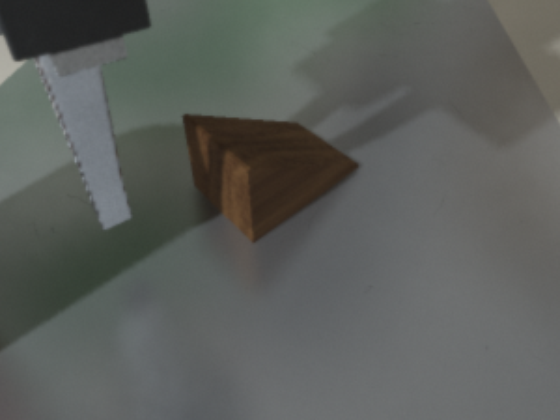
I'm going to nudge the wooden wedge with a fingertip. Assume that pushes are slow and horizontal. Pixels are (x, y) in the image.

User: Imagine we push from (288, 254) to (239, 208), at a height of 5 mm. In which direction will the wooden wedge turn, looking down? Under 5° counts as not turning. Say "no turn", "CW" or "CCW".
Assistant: CW
